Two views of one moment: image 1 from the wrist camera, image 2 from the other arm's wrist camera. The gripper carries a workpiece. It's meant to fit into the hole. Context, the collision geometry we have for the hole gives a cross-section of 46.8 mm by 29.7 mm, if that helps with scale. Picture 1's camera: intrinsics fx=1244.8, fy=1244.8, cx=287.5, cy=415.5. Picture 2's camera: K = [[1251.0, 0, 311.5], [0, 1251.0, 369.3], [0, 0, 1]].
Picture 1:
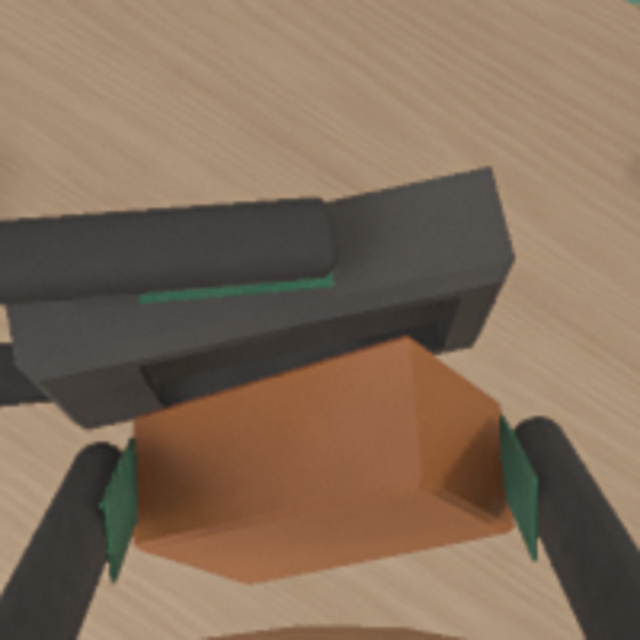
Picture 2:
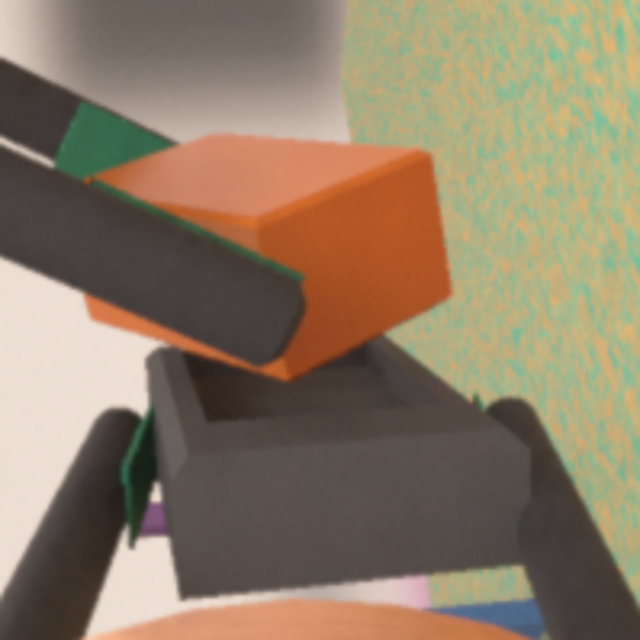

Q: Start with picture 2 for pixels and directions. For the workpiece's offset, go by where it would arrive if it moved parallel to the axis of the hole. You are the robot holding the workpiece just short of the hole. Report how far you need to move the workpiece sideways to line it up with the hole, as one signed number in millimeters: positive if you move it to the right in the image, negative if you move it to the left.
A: +4.4 mm

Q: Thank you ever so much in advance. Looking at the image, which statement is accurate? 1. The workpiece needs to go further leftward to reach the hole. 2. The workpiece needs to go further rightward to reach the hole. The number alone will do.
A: 2

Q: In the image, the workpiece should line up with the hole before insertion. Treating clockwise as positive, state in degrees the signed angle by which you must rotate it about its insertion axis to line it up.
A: +29.9°

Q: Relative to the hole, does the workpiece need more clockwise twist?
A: Yes.

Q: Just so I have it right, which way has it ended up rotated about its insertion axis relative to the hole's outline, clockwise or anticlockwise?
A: Anticlockwise

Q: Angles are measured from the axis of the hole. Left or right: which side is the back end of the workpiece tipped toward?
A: Left

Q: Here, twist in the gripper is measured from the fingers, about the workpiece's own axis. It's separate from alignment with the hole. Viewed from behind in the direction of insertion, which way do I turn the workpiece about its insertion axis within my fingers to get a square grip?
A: Clockwise

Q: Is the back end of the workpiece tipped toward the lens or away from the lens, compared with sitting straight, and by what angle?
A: Toward the lens, 10.6°
